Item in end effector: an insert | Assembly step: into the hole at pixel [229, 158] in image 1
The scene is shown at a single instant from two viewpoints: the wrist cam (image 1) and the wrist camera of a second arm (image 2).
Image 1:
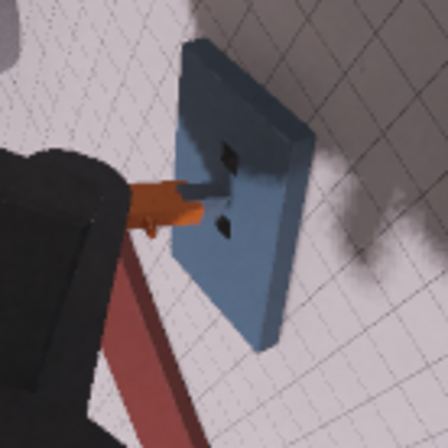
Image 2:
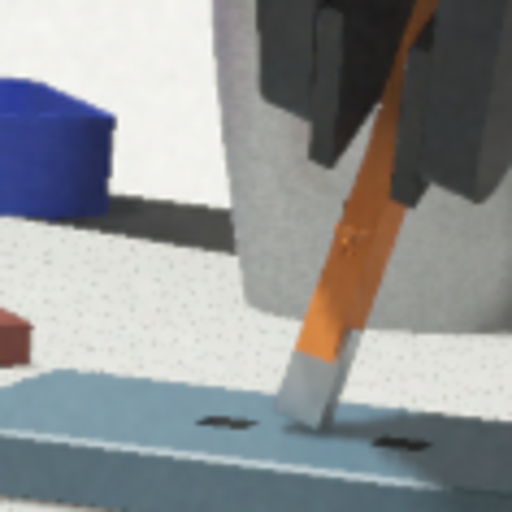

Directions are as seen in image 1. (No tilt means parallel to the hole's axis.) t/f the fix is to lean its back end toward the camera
false

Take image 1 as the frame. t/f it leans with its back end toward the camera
true

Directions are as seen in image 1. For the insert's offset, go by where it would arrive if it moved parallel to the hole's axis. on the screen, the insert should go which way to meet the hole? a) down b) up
b

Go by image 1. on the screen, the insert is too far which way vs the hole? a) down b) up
a

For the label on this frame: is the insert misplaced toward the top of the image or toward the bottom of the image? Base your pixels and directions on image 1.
Bottom

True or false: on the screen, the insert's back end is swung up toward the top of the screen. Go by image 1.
True

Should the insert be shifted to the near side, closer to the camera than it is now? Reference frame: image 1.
Yes

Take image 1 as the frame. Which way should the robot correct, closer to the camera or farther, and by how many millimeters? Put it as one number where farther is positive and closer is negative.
-7 mm
